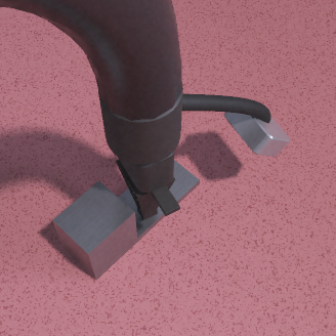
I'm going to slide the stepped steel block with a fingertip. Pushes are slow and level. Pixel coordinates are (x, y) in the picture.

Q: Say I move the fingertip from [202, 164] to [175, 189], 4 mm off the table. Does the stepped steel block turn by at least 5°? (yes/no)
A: no
